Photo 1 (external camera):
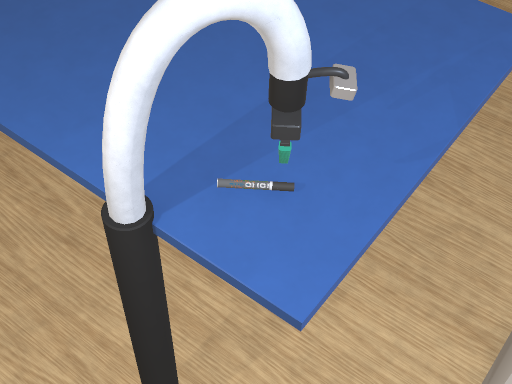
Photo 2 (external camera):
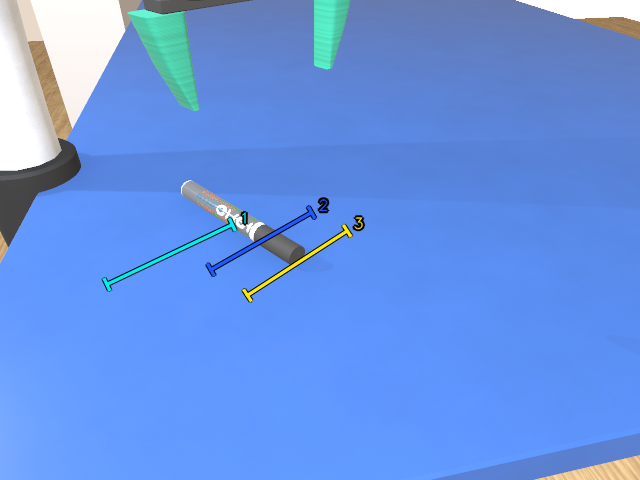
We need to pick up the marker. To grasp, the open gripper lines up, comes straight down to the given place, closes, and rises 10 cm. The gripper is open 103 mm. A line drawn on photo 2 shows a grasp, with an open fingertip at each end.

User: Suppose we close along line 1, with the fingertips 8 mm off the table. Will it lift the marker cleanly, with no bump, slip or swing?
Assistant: No.
